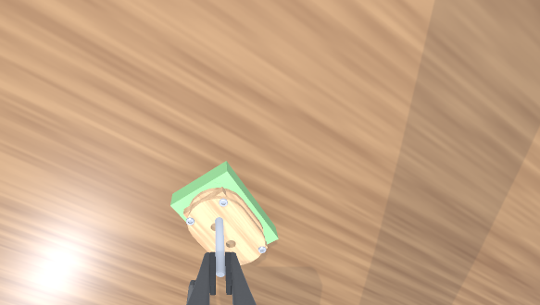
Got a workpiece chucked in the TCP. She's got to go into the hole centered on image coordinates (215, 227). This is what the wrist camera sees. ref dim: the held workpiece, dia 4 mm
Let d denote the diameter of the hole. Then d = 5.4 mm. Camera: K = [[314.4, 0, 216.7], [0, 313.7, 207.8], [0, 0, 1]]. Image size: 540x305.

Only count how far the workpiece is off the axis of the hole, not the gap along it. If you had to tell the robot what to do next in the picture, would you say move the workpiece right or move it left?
I'd say move it left.

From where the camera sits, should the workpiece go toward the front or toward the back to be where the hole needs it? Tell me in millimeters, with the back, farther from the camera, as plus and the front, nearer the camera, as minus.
+4.8 mm

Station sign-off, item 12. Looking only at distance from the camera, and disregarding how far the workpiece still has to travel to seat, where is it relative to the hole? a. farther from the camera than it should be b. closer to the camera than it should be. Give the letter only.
b

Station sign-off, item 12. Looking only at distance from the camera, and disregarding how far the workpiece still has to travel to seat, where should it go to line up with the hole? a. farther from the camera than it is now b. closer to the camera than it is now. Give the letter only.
a
